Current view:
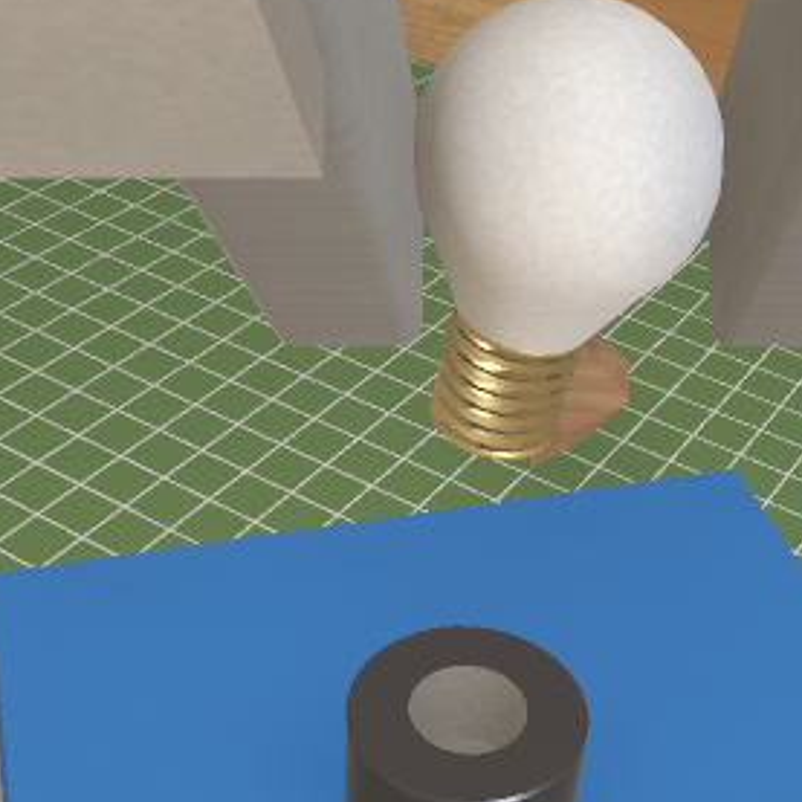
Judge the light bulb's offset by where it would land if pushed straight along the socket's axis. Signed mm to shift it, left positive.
-1 mm

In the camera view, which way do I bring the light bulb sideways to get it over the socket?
To the right

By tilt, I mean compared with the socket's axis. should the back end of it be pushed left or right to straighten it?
left

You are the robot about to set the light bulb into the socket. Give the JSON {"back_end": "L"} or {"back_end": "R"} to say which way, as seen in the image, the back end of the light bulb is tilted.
{"back_end": "R"}
